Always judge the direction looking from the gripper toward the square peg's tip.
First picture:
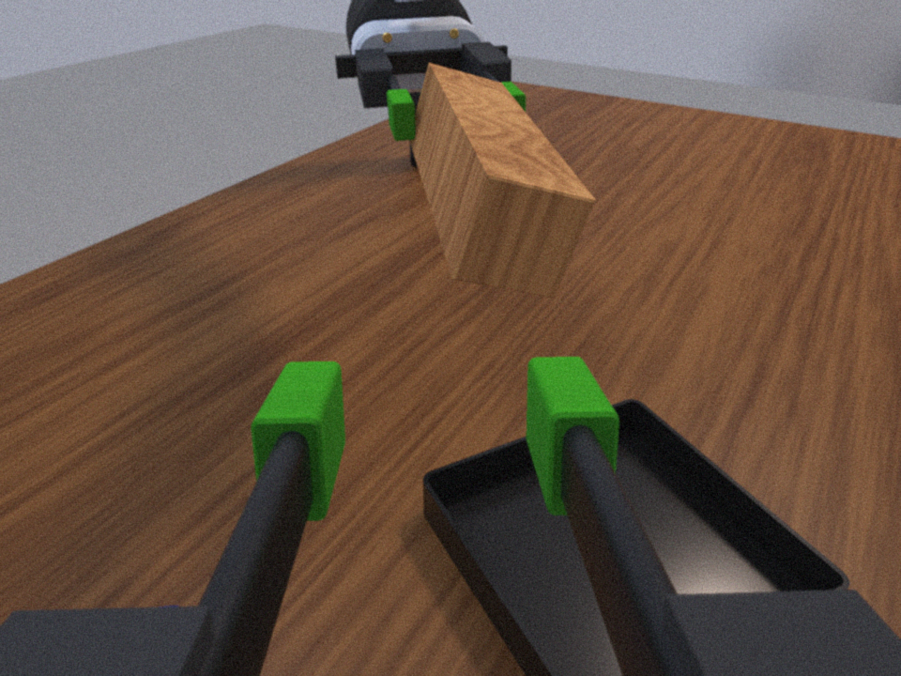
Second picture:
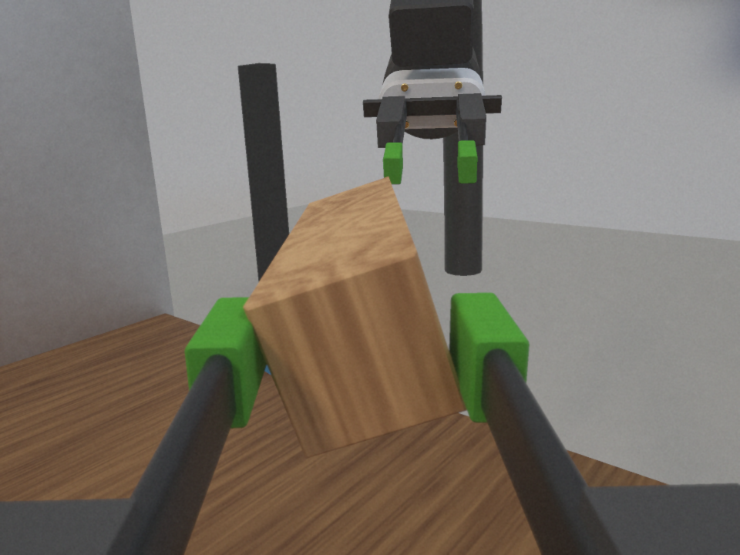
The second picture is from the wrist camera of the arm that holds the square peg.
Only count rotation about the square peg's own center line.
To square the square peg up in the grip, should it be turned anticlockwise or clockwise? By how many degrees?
clockwise, 18°
